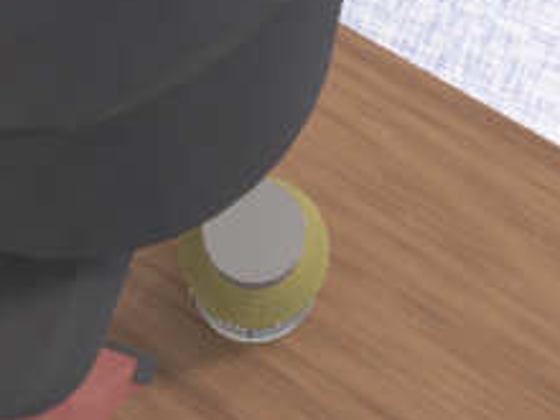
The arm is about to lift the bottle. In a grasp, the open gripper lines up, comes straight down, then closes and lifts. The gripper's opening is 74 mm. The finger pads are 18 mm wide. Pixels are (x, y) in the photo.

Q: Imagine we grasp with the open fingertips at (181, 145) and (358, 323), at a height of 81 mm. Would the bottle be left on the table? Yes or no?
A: No
